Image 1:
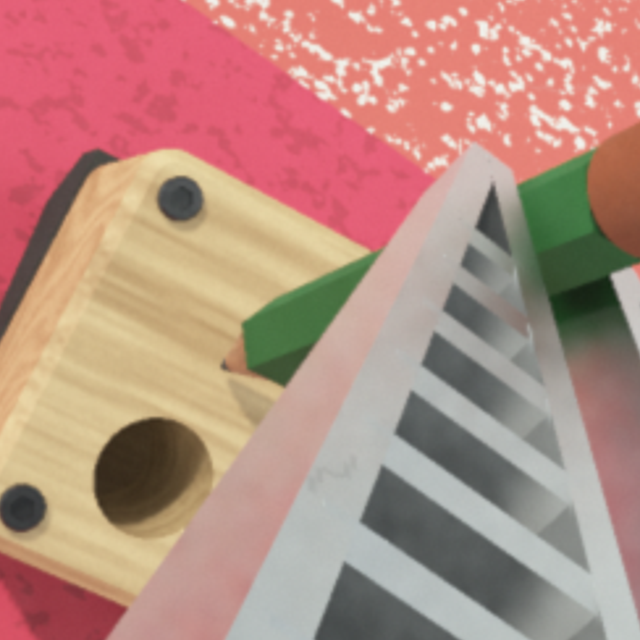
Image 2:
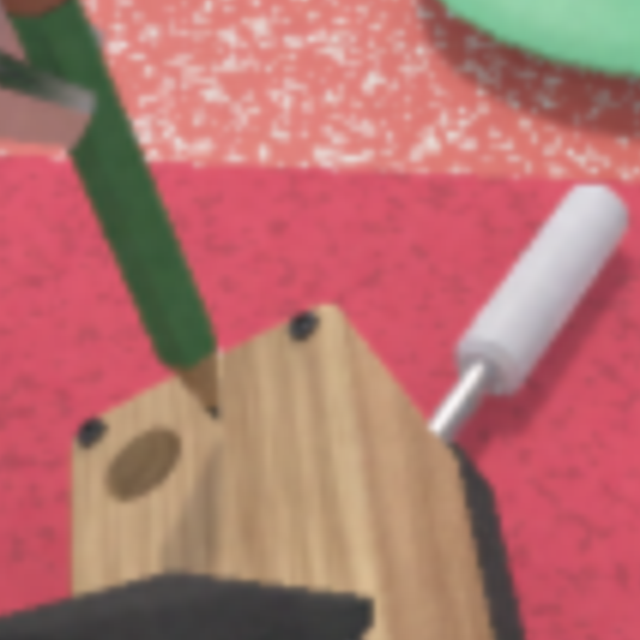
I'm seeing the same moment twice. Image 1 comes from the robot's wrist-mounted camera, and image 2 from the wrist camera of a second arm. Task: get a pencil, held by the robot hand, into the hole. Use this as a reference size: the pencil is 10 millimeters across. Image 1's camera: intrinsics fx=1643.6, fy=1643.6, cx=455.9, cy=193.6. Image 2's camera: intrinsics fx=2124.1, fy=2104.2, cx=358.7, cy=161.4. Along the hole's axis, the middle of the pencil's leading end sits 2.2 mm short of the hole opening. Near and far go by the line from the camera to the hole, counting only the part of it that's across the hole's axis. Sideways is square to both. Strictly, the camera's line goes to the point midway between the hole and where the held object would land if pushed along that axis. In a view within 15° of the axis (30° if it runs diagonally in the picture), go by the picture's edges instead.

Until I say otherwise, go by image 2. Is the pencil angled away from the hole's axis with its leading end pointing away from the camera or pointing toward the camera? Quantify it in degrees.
Away, 9 deg

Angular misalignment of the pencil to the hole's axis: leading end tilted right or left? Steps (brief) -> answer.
Leading end at (218, 419)
50 mm back along its center line: (114, 172)
If it were straight, that would be at (24, 198)
The difference has a component of 82.2 px right
At about 7.38 px/mm, that's 82.2 / 7.38 = 11.1 mm
Its back end leans asin(11.1 / 50) = 13° that way, so its leading end points left
=> Left

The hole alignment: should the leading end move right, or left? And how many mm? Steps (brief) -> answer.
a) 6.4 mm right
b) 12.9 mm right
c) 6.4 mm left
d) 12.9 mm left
Leading end at (218, 419), hole at (142, 464)
Gap along the axis ≈ 2.2 mm
Pushed straight in, it lands at (225, 427)
Its miss has a component of 86.1 px right
Scale that way ≈ 6.67 px/mm
Offset = 86.1 / 6.67 = 12.9 mm
=> d
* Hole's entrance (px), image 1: (153, 477)
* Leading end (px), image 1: (224, 366)
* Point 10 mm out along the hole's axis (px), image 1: (172, 489)
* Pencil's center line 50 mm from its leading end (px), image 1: (437, 278)
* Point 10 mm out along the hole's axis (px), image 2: (105, 424)
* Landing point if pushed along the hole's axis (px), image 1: (219, 365)

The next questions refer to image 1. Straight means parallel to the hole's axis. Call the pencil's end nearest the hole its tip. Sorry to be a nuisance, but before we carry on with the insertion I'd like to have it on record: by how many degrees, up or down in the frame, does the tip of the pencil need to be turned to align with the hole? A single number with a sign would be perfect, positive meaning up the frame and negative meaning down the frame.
+13°

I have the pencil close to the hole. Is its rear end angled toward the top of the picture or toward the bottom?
Top
